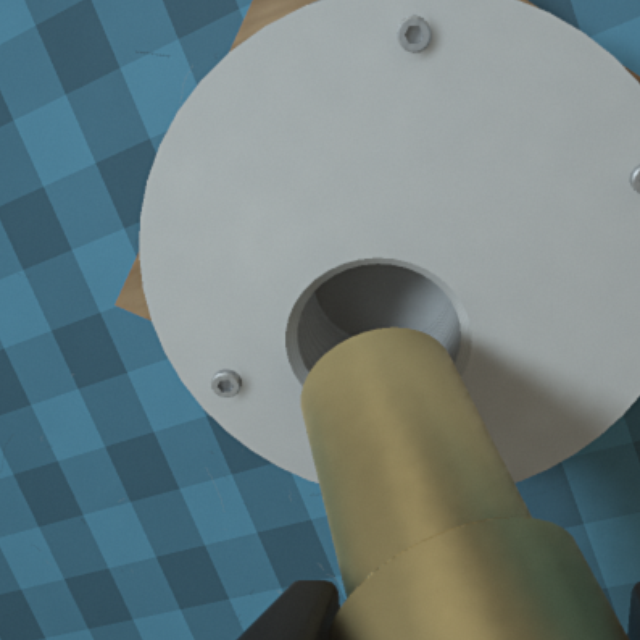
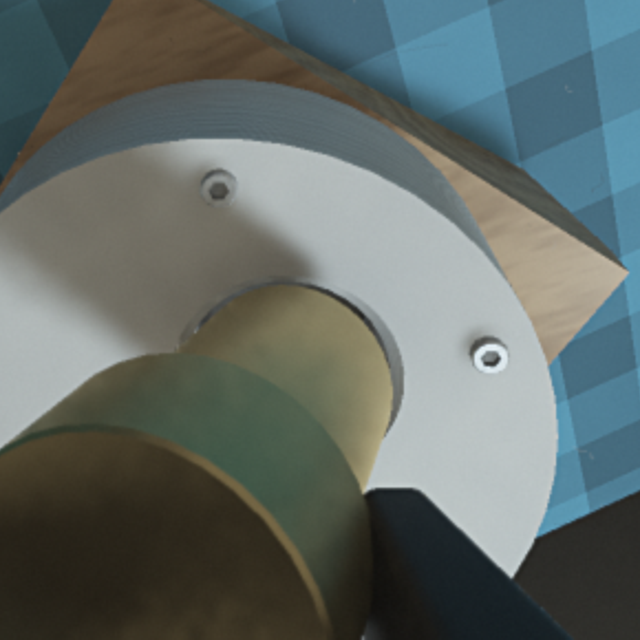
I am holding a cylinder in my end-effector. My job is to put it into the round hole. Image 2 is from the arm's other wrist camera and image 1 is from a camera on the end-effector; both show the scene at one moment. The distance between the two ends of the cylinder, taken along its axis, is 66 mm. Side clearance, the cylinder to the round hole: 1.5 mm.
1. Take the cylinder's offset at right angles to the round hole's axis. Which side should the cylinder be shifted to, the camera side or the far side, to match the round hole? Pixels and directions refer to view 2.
The far side, 5.0 mm.
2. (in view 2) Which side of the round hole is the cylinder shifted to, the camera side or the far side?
The camera side, 5.0 mm.
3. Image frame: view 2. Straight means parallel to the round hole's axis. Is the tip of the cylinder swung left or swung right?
It's swung right.
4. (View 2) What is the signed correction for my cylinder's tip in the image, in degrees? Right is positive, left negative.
-13.8°
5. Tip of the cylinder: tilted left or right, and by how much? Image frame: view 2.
Right by 13.8°
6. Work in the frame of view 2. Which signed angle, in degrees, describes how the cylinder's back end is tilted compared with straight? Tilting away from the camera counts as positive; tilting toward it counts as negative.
-13.0°
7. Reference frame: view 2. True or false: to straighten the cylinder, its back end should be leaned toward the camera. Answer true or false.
false
